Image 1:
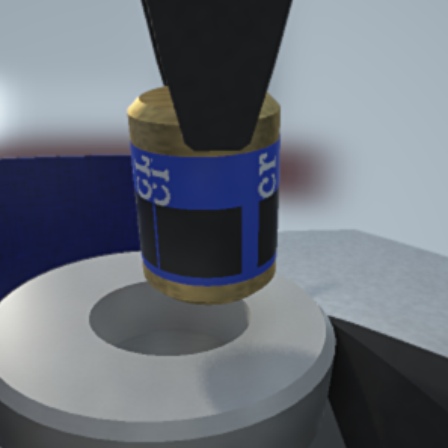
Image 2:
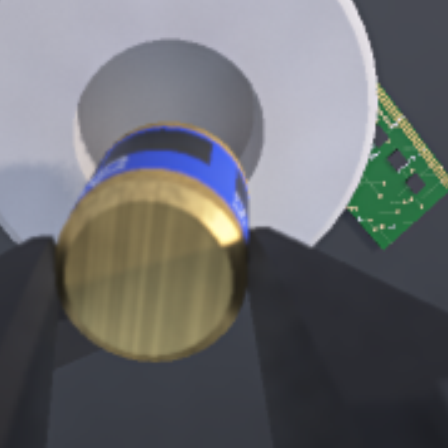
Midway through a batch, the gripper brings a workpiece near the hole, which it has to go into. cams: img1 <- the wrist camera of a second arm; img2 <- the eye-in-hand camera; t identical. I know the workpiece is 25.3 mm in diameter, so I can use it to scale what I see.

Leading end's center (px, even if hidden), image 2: (171, 195)
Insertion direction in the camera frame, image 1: [0.03, 0.87, 0.49]

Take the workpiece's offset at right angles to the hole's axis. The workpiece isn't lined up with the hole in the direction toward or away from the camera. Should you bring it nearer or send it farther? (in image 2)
Nearer
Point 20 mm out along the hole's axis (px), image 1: (167, 216)
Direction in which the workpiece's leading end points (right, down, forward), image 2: [0.13, -0.35, 0.93]
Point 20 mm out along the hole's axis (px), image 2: (173, 173)
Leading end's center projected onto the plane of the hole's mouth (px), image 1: (209, 311)
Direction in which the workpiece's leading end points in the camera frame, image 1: [0.08, 0.81, 0.59]

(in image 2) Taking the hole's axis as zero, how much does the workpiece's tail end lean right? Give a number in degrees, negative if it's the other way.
-7
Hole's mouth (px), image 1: (169, 312)
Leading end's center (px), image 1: (209, 274)
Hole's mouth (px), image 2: (169, 134)

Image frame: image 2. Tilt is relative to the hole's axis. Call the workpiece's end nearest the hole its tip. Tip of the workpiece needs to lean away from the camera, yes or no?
No

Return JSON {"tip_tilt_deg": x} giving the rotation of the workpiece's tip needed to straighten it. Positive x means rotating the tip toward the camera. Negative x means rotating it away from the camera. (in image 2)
{"tip_tilt_deg": 3}
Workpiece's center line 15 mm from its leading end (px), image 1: (207, 202)
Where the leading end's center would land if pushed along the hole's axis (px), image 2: (169, 178)

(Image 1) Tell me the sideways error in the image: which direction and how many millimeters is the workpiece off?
Right, 7.8 mm

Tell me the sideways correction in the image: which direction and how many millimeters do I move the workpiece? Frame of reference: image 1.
Left, 7.8 mm
